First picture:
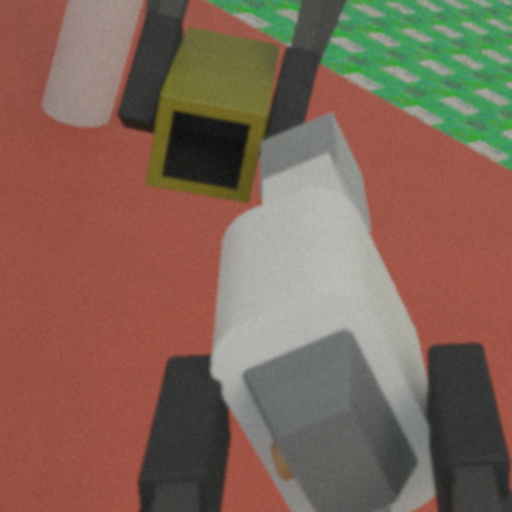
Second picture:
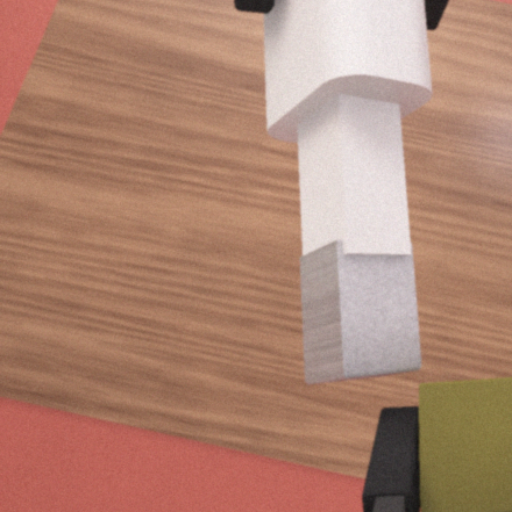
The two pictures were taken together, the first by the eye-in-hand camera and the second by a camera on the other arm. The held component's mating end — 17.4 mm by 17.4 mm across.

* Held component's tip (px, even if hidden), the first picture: (311, 156)
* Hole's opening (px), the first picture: (205, 150)
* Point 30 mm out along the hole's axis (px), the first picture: (186, 220)
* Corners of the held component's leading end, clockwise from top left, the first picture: (263, 140), (330, 112), (359, 172), (293, 199)
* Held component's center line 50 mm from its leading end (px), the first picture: (321, 273)
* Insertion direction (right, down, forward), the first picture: [-0.07, -0.39, 0.92]
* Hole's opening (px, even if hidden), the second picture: (478, 383)
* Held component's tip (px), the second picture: (363, 377)
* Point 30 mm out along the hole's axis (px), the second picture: (473, 250)
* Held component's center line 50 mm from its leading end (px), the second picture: (349, 149)
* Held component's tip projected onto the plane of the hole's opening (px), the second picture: (363, 389)
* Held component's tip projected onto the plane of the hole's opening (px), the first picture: (312, 151)

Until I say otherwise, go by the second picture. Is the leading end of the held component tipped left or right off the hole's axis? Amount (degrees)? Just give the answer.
Right, 4°

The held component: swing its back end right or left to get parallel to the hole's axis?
Right

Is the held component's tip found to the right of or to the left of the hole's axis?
Left

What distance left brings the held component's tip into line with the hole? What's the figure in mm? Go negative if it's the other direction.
-24

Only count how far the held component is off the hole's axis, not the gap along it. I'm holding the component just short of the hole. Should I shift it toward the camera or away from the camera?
I should shift it away from the camera.

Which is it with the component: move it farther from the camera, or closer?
Move it farther from the camera, 4 mm.

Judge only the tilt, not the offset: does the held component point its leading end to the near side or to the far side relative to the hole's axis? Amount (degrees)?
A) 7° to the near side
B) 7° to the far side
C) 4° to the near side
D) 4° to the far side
D

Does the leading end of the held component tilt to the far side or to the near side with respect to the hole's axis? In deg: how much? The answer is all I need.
Far side, 4°

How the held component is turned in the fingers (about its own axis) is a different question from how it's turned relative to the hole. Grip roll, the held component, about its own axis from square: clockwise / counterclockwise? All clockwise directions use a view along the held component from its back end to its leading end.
Counterclockwise

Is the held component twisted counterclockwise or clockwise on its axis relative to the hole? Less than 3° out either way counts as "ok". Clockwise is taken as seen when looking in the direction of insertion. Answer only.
Counterclockwise

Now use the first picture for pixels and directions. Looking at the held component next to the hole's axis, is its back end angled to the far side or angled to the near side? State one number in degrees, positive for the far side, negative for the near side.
-4

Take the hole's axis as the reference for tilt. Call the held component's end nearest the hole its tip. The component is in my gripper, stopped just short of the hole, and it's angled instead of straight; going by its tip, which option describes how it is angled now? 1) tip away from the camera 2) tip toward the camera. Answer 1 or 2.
1
